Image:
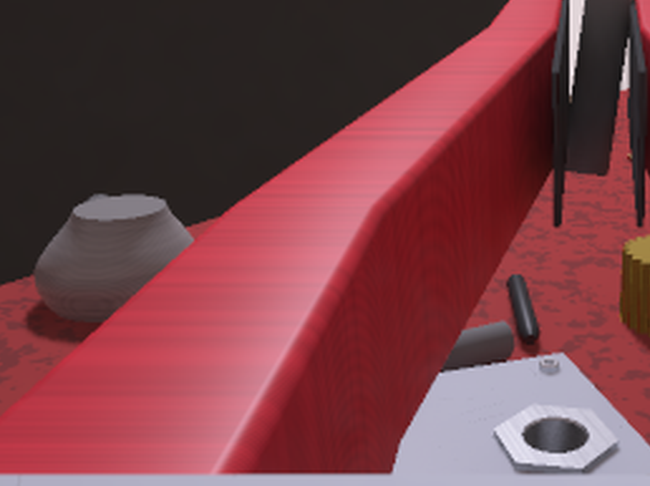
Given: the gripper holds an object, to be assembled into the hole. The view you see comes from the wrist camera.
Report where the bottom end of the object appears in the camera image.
(584, 171)
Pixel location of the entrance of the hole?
(555, 434)
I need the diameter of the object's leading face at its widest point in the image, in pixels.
48
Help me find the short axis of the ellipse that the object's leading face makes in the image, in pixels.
6
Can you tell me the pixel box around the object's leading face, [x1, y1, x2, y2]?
[560, 166, 608, 175]
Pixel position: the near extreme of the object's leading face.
(584, 174)
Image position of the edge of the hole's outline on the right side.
(587, 435)
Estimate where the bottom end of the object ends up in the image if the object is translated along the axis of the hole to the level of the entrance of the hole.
(572, 402)
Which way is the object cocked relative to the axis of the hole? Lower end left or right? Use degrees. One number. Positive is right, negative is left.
-5.4
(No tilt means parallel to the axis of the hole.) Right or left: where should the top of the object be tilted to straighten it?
left
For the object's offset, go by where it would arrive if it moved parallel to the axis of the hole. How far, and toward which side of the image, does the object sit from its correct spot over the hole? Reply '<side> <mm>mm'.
right 3mm
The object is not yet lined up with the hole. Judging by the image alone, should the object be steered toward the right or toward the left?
Toward the left
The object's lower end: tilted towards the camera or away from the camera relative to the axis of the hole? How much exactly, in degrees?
7.6° towards
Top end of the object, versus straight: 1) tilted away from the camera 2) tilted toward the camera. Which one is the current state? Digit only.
1
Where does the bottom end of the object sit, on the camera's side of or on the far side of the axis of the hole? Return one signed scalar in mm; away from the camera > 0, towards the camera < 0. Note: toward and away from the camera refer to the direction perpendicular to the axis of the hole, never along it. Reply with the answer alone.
10
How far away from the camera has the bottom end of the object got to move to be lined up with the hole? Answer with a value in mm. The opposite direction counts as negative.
-10
